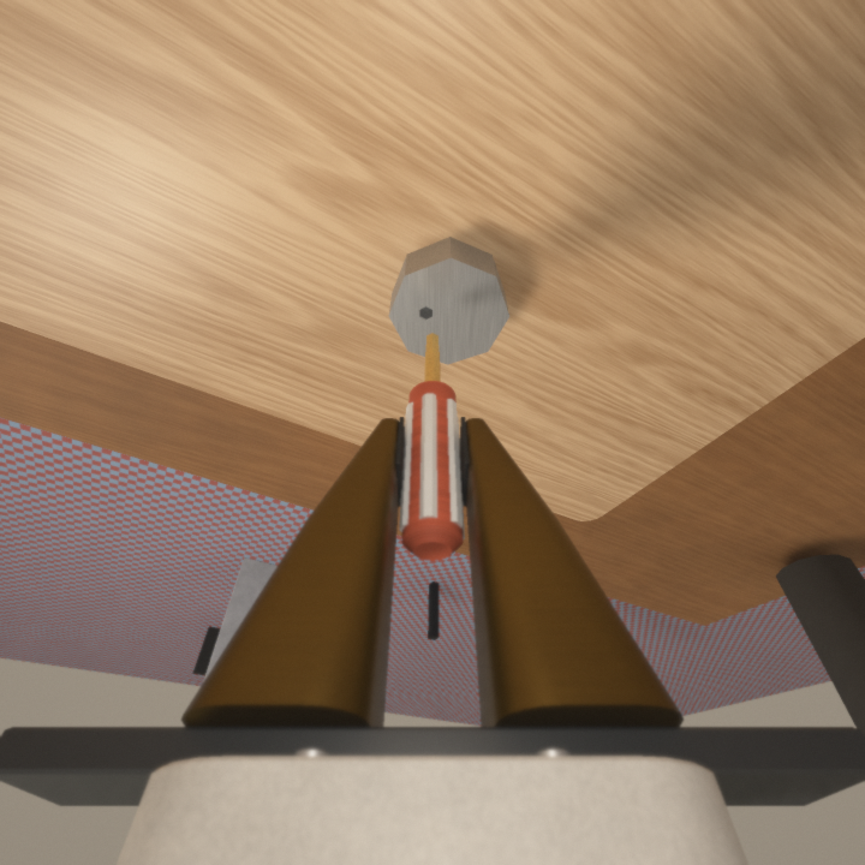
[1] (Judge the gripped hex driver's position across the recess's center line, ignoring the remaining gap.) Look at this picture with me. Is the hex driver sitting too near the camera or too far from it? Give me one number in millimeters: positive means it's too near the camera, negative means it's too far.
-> +1.1 mm
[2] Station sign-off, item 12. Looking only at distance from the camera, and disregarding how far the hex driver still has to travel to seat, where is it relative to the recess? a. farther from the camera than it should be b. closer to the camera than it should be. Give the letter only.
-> b
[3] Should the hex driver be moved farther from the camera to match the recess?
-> Yes
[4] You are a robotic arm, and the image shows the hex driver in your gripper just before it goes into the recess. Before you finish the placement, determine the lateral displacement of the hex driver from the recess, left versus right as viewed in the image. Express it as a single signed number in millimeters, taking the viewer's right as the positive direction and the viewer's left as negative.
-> +2.8 mm
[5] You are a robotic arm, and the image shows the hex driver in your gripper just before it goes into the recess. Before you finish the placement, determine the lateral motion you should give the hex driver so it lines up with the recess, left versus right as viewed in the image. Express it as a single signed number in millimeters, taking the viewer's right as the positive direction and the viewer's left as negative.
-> -2.8 mm
